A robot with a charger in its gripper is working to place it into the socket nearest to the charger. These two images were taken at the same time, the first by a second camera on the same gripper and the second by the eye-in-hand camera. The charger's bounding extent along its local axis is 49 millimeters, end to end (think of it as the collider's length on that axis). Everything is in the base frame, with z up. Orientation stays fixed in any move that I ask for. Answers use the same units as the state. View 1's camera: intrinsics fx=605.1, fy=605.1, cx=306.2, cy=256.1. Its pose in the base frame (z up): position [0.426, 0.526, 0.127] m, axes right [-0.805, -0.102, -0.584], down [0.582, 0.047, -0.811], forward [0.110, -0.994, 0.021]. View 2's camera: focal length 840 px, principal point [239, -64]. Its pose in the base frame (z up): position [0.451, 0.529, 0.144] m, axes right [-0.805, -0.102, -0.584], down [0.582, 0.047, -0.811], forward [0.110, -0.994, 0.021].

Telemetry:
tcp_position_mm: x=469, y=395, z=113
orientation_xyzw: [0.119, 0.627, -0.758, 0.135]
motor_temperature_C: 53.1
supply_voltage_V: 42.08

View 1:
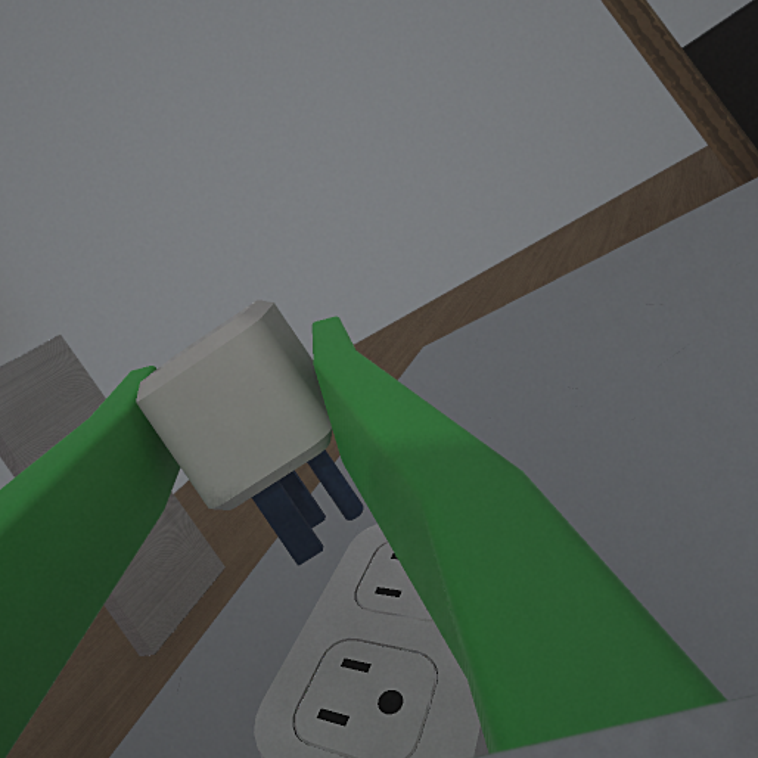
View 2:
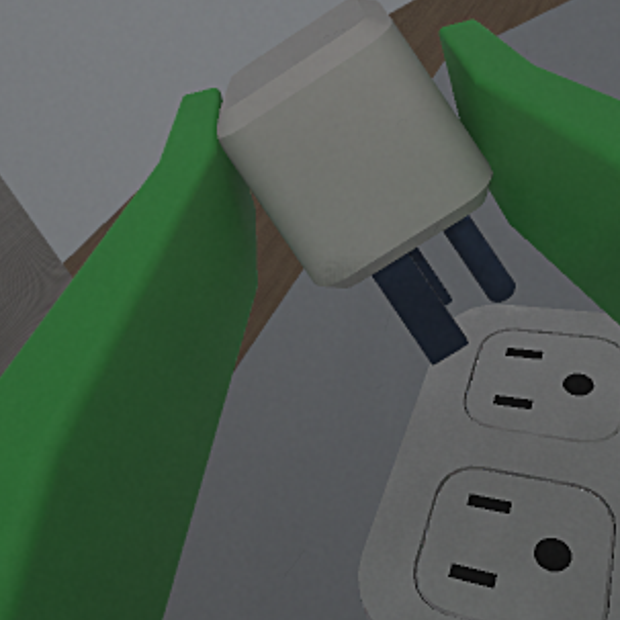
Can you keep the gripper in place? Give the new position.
x=469, y=395, z=113
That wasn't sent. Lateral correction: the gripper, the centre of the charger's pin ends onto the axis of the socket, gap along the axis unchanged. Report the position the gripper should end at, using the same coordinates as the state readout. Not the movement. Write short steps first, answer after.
Now at x=469, y=395, z=113
Move by x=3, y=6, z=0
x: 469 + 3 = 472
y: 395 + 6 = 401
z: 113 + 0 = 113
So: x=472, y=401, z=113
